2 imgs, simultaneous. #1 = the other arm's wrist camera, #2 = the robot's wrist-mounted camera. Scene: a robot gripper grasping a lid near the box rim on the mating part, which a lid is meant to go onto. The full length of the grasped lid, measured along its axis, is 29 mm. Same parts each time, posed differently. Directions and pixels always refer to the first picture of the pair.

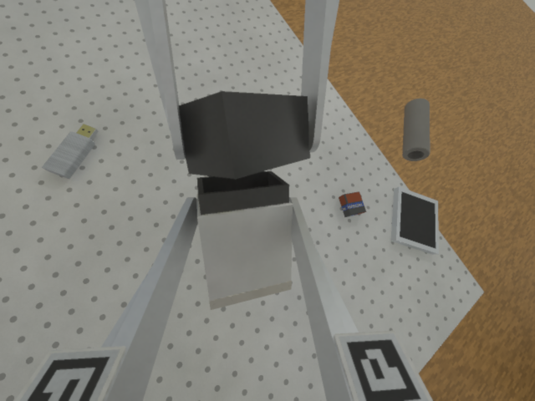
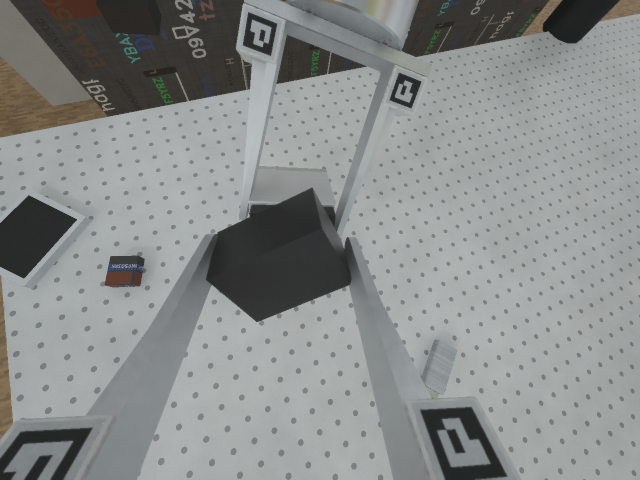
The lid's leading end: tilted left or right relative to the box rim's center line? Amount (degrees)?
4° right

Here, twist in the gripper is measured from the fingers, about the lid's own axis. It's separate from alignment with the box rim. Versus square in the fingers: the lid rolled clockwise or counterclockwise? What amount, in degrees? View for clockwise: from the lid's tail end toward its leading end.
29° counterclockwise

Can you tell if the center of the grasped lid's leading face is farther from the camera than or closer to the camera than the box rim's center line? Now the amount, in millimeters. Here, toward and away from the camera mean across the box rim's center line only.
6.5 mm closer
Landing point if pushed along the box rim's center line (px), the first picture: (253, 184)
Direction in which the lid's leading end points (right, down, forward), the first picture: [0.10, 0.95, 0.29]

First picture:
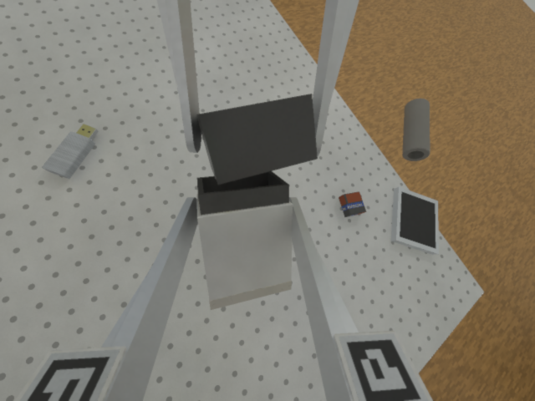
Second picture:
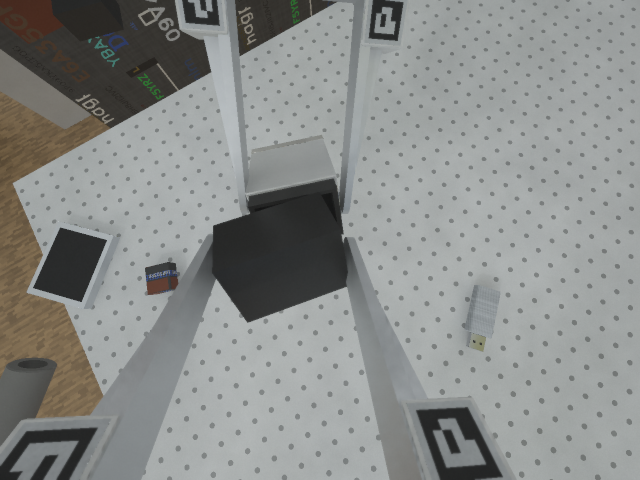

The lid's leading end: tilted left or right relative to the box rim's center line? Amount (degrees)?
9° right

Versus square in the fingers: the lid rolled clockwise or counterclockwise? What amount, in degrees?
16° counterclockwise

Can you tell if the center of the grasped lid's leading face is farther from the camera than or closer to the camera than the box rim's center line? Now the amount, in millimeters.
2.3 mm farther
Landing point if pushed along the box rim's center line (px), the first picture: (260, 178)
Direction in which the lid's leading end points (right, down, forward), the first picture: [0.16, 0.91, 0.39]

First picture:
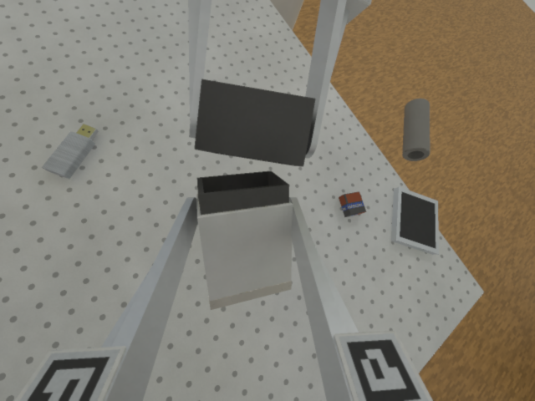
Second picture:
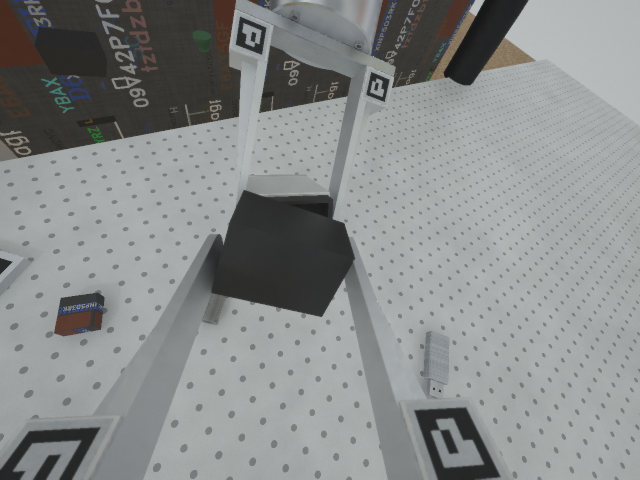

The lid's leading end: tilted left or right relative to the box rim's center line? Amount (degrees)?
11° left

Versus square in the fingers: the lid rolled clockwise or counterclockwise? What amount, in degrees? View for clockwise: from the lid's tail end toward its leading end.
18° clockwise

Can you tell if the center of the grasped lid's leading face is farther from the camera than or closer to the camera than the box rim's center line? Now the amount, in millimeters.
1.6 mm farther
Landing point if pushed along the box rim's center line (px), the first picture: (253, 179)
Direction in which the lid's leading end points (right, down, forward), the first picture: [-0.16, 0.98, 0.15]

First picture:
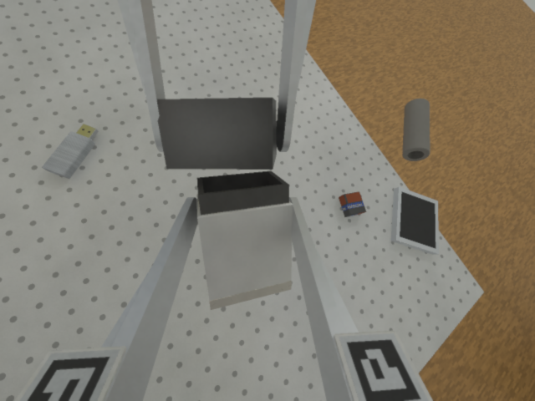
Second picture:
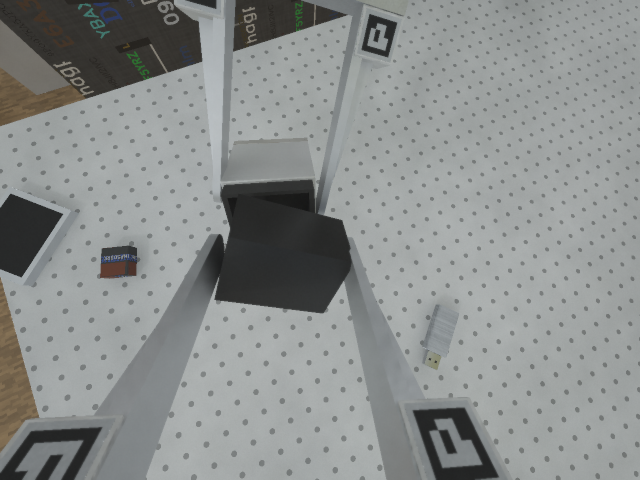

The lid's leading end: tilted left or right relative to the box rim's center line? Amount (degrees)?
0°

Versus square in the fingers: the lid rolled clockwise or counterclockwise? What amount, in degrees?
16° clockwise

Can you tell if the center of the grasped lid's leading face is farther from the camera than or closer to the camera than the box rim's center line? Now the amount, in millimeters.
3.7 mm farther
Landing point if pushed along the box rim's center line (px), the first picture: (229, 179)
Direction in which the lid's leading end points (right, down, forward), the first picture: [0.01, 0.93, 0.36]
